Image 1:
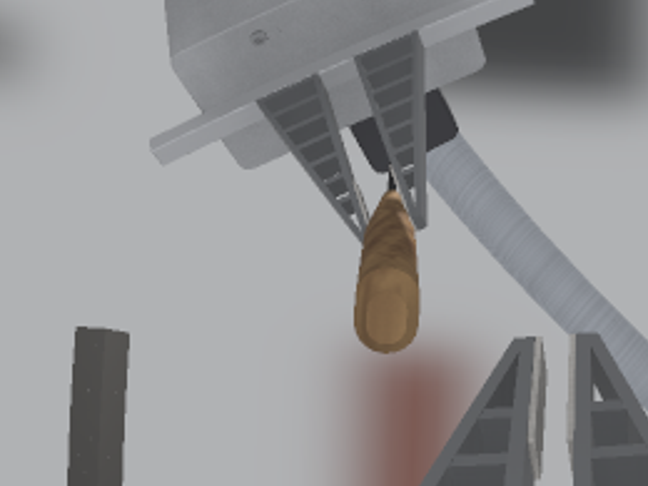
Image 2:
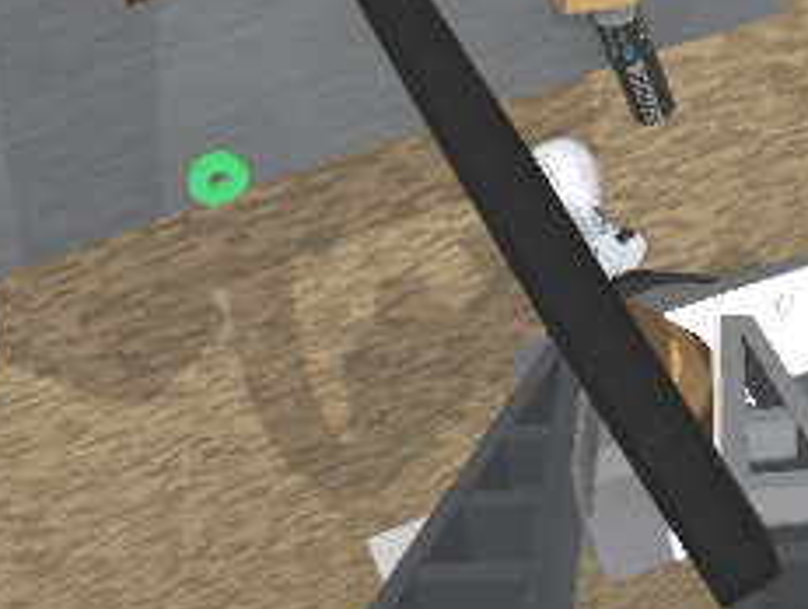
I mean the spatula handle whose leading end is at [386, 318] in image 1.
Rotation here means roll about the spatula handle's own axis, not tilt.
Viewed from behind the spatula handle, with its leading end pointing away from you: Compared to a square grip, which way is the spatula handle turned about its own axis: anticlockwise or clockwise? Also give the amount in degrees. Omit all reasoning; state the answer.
28 deg anticlockwise
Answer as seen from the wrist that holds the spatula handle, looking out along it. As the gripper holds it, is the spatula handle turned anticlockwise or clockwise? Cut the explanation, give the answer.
Anticlockwise
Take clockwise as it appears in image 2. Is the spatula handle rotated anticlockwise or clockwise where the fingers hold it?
Anticlockwise
